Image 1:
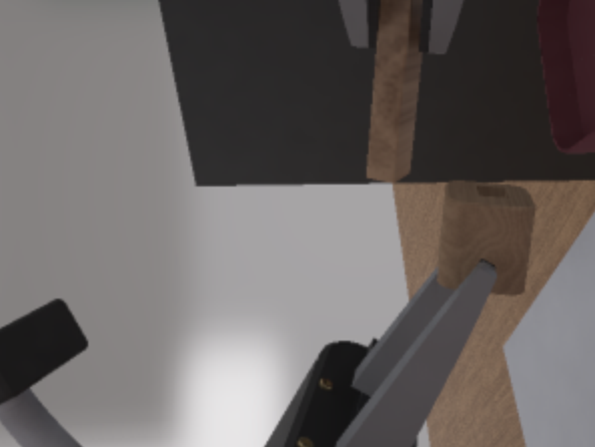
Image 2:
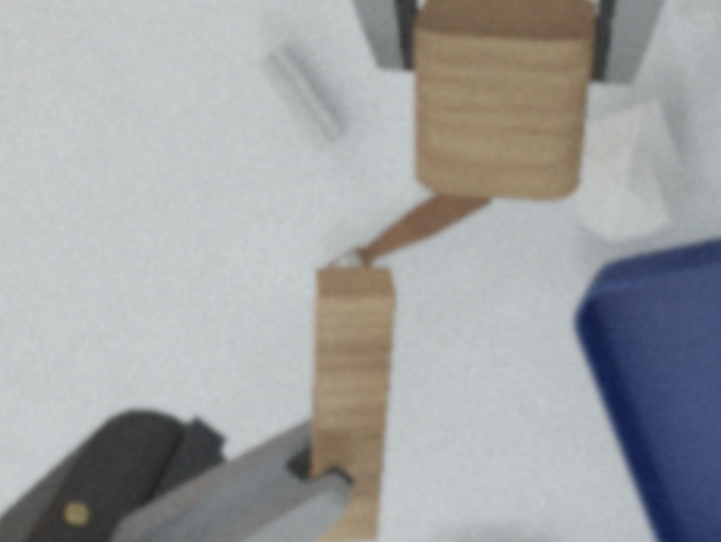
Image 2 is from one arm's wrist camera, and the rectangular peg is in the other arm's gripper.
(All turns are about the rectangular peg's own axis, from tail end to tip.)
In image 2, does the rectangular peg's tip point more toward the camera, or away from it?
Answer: toward
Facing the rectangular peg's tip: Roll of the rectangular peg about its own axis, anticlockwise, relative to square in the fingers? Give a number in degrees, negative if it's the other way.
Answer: 19
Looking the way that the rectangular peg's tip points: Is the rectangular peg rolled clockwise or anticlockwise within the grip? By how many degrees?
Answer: 19° clockwise
